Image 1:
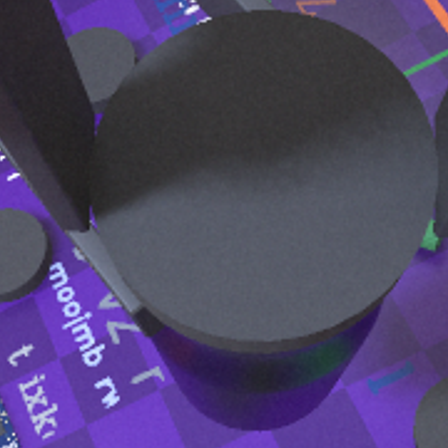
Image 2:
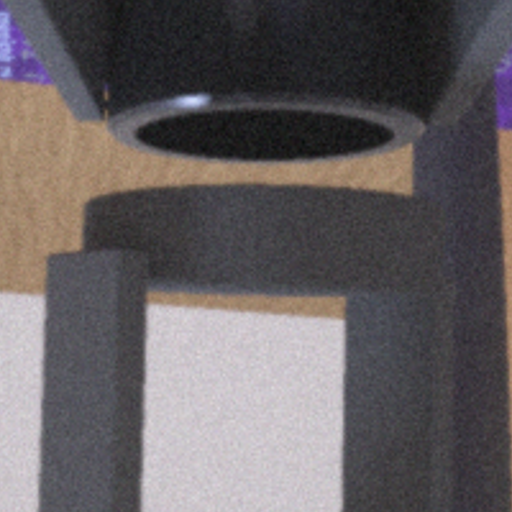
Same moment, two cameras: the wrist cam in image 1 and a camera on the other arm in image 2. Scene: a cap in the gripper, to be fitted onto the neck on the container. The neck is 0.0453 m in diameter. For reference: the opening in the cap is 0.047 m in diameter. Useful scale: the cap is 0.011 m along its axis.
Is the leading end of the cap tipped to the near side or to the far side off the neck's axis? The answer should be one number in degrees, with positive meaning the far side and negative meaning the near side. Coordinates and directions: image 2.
0
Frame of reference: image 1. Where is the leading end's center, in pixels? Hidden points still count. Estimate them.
[259, 196]
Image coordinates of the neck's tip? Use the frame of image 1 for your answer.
[258, 216]
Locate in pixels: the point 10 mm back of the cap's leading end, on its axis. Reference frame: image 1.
[260, 174]
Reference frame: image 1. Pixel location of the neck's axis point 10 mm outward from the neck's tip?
[259, 197]
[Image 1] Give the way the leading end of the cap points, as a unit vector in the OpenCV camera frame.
[0.10, 0.15, 0.98]
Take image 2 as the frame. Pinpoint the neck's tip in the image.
[262, 138]
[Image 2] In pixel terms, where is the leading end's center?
[260, 210]
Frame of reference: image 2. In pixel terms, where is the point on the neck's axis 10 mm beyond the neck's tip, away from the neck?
[260, 207]
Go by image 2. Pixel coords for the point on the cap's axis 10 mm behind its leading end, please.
[258, 280]
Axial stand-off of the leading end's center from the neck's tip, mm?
11 mm
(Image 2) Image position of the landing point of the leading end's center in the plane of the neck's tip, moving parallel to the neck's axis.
[262, 138]
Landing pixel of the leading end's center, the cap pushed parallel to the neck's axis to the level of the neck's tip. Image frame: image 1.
[258, 216]
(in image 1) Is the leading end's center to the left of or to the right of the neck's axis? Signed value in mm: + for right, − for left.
0
